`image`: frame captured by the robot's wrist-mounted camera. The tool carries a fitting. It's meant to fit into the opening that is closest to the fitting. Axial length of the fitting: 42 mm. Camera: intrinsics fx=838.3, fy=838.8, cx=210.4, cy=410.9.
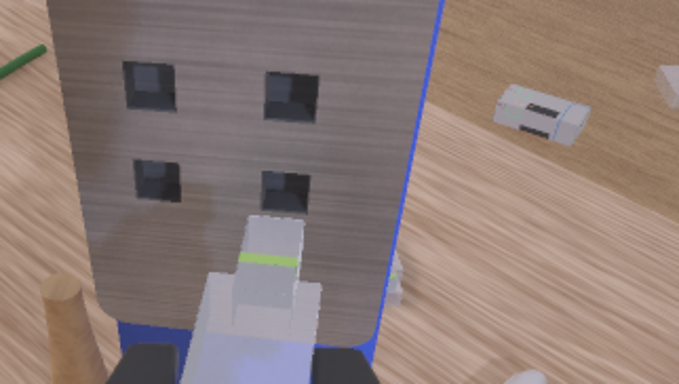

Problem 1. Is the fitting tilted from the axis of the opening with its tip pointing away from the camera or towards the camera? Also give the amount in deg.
0°

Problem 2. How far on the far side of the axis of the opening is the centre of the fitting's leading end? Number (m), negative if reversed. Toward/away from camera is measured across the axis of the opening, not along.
-0.004

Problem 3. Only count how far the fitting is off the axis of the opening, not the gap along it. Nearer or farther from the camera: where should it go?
farther

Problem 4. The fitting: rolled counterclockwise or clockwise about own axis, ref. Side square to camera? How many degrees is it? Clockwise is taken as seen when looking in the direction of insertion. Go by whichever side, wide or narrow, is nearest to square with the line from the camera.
counterclockwise, 6°

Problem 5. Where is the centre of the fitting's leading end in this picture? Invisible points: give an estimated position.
(275, 238)

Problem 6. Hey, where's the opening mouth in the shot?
(290, 98)

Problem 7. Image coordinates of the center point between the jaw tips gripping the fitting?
(244, 356)

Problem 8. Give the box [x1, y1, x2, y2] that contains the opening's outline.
[265, 72, 317, 122]

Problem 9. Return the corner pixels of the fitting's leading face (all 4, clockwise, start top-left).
(250, 214), (303, 220), (299, 260), (249, 255)

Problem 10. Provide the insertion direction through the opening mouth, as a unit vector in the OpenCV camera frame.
[0.17, -0.77, 0.61]

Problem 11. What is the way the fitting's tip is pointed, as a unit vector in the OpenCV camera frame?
[0.17, -0.77, 0.61]

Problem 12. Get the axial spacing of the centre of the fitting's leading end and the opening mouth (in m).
0.045 m

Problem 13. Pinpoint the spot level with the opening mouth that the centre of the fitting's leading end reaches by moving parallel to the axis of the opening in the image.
(305, 79)
